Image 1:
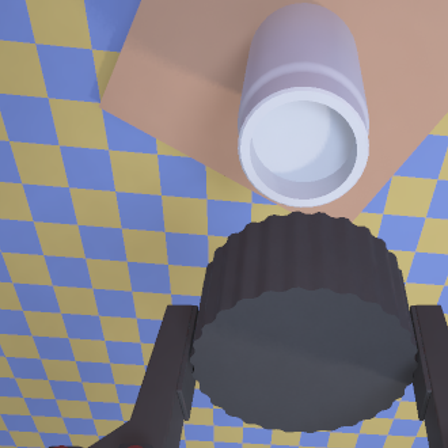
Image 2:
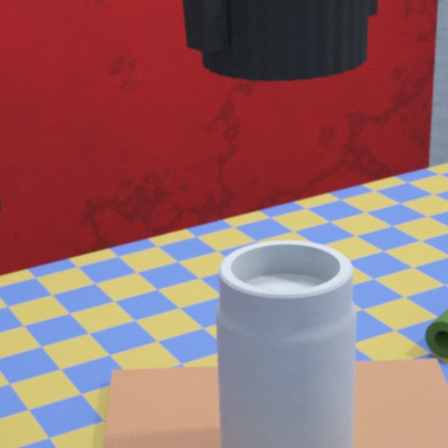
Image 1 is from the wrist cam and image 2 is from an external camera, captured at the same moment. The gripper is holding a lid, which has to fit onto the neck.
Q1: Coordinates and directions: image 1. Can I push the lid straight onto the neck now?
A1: Yes. It's lined up and straight, so guide it straight on.
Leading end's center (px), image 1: [303, 294]
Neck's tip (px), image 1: [303, 153]
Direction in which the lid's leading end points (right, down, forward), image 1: [-0.01, -0.72, 0.69]
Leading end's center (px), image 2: [283, 59]
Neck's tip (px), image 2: [285, 266]
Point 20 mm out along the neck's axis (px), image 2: [284, 217]
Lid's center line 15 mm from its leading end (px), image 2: [283, 15]
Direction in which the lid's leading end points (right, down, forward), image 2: [0.07, 0.90, 0.43]
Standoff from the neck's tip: 78.8 mm
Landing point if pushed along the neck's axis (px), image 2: [285, 266]
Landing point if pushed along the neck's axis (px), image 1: [303, 153]
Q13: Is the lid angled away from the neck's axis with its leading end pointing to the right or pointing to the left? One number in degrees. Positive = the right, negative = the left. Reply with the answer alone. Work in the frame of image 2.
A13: 0
